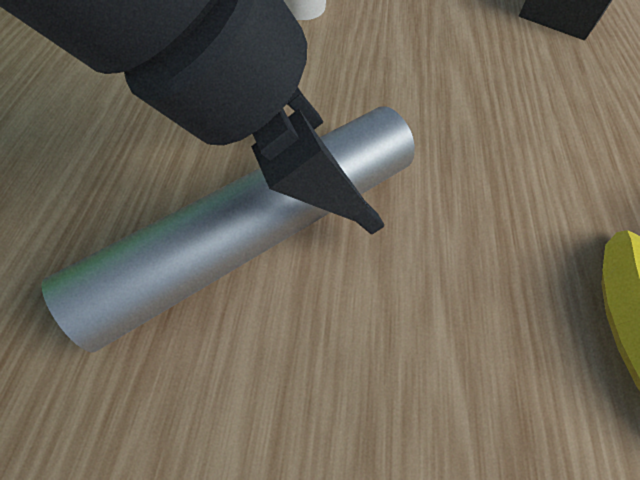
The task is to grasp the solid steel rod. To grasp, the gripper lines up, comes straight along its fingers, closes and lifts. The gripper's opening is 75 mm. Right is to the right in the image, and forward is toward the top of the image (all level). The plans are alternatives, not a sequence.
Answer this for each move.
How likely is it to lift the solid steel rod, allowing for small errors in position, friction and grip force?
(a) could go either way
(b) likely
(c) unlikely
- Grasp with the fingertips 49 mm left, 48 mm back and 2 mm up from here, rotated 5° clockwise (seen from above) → c
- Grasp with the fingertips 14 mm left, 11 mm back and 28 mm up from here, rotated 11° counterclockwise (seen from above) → c
